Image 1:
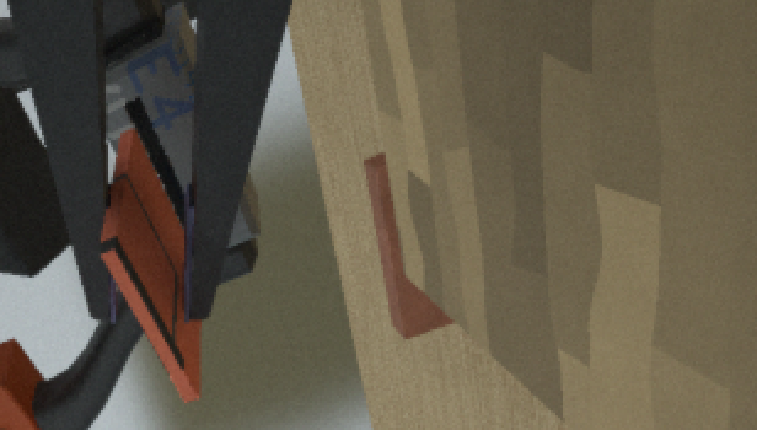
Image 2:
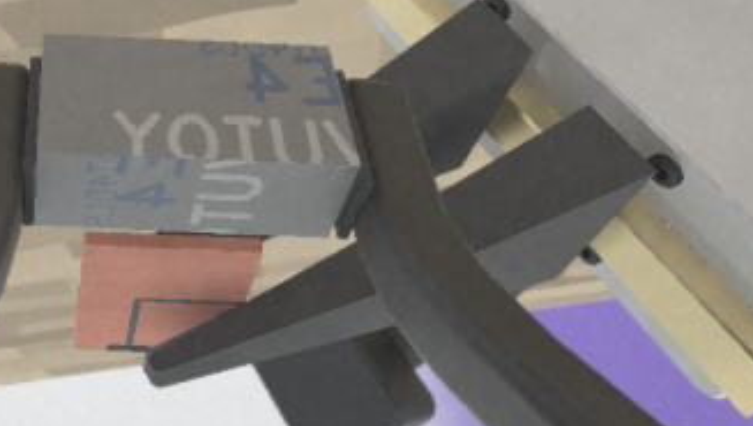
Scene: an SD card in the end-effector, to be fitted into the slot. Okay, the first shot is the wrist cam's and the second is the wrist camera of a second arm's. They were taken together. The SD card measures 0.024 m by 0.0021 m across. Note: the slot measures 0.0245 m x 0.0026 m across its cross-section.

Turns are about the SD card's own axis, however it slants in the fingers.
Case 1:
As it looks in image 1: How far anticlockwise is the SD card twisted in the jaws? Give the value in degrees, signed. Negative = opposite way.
+26
